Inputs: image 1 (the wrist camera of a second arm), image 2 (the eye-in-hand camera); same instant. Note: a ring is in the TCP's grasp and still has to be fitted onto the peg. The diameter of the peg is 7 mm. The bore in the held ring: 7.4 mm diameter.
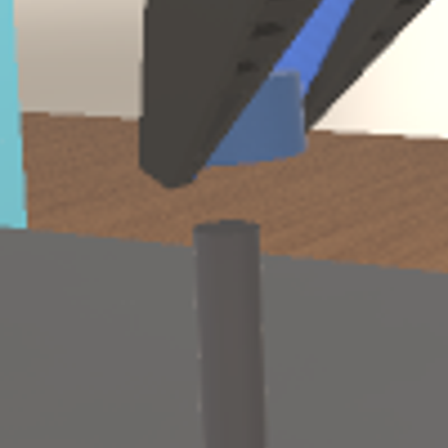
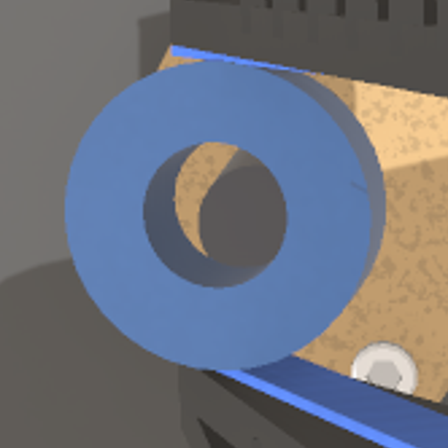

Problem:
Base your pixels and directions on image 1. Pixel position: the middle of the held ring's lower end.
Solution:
(232, 157)
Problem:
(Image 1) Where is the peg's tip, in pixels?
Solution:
(226, 227)
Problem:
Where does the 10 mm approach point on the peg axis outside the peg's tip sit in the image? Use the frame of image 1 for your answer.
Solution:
(222, 132)
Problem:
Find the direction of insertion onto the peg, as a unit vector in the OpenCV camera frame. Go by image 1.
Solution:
[0.03, 0.98, 0.19]
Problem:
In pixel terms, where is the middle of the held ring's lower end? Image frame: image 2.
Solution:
(241, 199)
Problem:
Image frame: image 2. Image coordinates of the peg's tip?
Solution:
(258, 225)
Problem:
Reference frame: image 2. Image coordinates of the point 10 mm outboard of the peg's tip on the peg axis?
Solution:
(244, 252)
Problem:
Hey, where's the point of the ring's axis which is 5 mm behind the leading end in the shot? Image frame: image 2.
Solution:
(225, 208)
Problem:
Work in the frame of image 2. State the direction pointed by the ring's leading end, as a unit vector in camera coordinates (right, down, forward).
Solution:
[0.30, 0.07, 0.95]
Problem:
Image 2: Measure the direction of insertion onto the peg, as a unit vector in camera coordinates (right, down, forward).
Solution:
[0.22, 0.03, 0.98]
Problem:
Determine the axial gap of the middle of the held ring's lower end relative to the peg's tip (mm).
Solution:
6.9 mm
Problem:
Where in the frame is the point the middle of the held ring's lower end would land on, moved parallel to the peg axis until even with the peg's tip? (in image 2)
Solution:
(250, 183)
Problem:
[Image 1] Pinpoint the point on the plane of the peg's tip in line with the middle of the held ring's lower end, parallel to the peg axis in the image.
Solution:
(234, 222)
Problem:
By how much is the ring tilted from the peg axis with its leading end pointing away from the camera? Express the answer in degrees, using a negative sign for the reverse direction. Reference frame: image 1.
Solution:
-4
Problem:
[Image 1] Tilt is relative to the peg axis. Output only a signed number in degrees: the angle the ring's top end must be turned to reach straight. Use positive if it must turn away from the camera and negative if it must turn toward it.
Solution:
-4
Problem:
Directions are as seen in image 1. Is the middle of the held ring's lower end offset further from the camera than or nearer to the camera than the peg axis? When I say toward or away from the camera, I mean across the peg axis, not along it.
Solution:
Further
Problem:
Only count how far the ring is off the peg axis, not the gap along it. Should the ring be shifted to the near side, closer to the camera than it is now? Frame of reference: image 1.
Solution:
Yes
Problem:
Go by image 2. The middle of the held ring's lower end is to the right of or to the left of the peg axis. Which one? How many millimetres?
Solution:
Left, 0.4 mm
